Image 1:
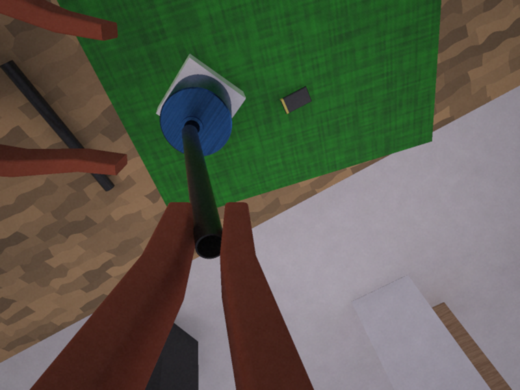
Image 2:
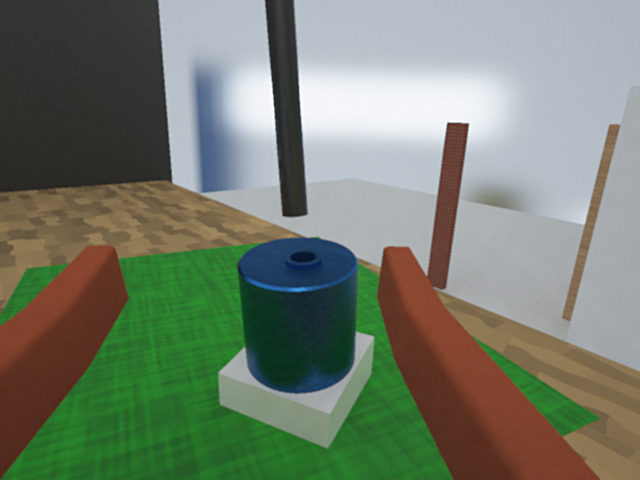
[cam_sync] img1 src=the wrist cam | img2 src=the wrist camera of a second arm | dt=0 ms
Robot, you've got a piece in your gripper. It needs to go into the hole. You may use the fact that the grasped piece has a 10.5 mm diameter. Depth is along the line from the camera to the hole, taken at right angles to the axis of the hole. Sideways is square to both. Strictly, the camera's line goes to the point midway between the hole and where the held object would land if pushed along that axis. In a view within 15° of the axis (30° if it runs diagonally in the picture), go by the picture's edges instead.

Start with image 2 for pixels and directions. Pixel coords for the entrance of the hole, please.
(303, 256)
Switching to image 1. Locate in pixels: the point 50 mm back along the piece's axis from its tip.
(194, 161)
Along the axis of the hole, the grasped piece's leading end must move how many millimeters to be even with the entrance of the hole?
18.7 mm
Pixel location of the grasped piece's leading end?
(189, 132)
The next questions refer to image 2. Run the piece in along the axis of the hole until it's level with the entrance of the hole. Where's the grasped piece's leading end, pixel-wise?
(296, 257)
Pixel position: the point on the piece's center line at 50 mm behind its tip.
(285, 82)
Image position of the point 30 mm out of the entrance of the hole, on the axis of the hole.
(301, 187)
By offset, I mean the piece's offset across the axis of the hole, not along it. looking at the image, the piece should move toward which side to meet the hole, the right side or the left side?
the right side
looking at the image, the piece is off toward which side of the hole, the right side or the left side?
the left side
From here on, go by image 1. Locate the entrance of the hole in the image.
(192, 127)
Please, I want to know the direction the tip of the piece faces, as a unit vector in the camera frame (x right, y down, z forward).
[-0.25, -0.47, 0.85]
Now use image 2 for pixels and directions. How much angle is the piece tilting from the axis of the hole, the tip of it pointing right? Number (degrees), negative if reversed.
2.3
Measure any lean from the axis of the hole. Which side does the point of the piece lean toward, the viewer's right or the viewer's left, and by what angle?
The viewer's right, 2.3°
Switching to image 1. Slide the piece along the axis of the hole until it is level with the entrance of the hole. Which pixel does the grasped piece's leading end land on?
(192, 123)
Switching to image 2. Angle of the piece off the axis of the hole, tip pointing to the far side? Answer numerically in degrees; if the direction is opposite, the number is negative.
-8.7
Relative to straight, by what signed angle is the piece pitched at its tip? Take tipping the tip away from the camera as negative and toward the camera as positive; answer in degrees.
+8.7°
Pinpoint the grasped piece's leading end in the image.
(295, 214)
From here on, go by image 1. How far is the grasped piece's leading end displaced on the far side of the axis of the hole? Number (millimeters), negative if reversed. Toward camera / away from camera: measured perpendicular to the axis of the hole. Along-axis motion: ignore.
-2.8
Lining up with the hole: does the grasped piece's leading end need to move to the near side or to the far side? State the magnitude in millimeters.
far side, 2.8 mm
